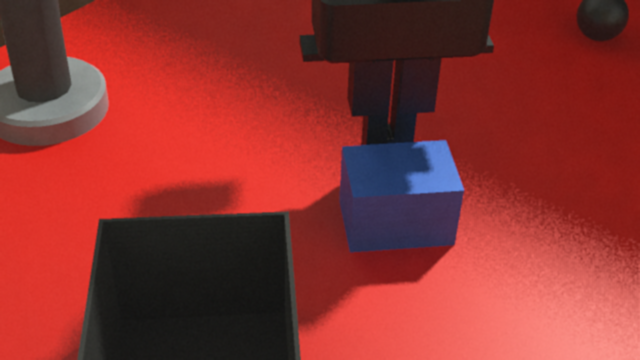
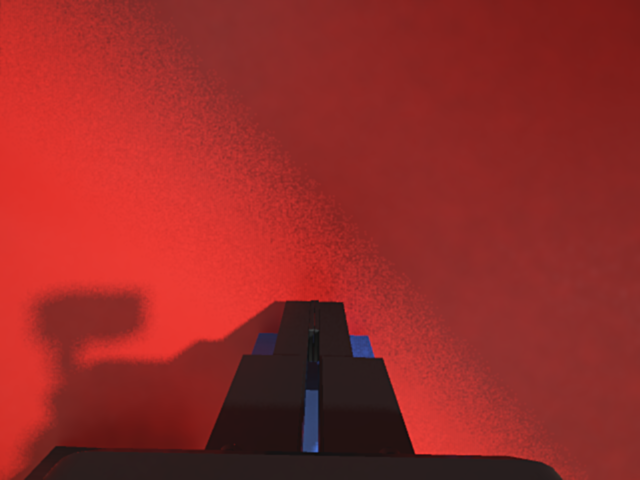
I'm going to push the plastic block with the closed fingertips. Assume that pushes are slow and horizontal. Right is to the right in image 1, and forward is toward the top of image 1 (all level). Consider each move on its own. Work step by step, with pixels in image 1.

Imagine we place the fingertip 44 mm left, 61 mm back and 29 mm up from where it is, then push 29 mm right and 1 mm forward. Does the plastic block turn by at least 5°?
Center of mass: (398, 195)
Path: (322, 192) to (370, 193)
Looking along the push, its line passes 16 mm right of the center of mass.
Pushing on the right turns it counterclockwise.
Answer: Yes

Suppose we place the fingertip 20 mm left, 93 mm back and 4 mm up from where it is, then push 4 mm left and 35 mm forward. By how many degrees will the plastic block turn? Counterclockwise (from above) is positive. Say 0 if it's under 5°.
Center of mass: (398, 195)
Path: (360, 260) to (352, 220)
Looking along the push, its line passes 31 mm left of the center of mass.
Pushing on the left turns it clockwise.
Answer: -22

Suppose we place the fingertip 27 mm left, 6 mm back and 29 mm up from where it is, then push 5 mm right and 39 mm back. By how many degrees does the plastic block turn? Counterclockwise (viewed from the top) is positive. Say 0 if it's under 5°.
Center of mass: (398, 195)
Path: (347, 138) to (356, 176)
Looking along the push, its line passes 27 mm right of the center of mass.
Pushing on the right turns it counterclockwise.
Answer: 29

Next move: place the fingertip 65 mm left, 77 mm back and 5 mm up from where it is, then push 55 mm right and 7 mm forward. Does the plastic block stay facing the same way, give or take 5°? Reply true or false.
Center of mass: (398, 195)
Path: (287, 239) to (376, 233)
Looking along the push, its line passes 24 mm right of the center of mass.
Pushing on the right turns it counterclockwise.
Answer: false
